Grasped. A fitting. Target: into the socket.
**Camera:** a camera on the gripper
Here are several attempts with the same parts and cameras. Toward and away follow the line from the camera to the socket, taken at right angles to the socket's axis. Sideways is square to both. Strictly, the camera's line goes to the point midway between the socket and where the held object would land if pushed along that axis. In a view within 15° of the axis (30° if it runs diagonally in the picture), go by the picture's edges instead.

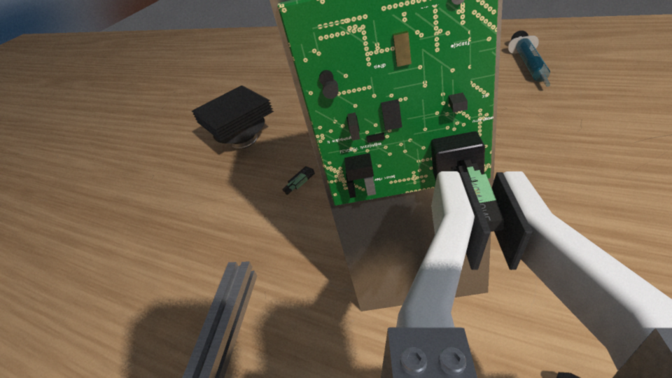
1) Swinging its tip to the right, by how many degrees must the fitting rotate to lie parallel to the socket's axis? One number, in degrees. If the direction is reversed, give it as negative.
-3

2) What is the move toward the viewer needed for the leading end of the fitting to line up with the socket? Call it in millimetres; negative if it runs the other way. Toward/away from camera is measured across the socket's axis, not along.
-0.1

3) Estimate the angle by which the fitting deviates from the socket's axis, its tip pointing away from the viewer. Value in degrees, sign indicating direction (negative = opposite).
-2

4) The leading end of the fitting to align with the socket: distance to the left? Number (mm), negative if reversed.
2.5

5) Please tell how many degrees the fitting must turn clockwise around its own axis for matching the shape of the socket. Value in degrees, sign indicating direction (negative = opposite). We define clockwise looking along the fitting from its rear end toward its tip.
3

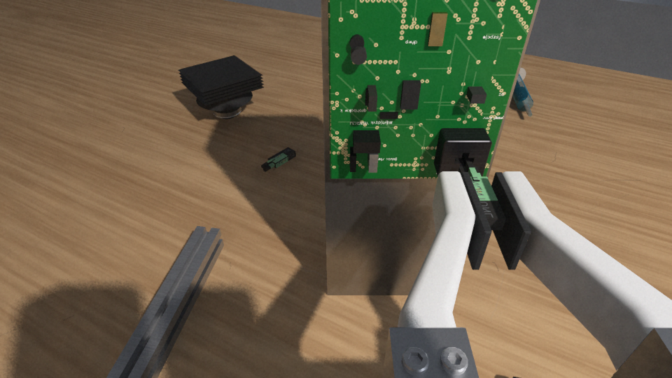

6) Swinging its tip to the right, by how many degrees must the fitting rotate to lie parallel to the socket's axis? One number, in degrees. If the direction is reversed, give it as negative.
0

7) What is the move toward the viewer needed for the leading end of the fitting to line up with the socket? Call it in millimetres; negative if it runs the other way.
0.0

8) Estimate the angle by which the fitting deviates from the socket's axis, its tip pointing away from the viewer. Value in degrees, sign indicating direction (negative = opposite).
0

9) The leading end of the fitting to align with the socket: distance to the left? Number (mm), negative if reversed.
0.0

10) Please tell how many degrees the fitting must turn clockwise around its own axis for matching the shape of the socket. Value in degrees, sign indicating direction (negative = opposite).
0
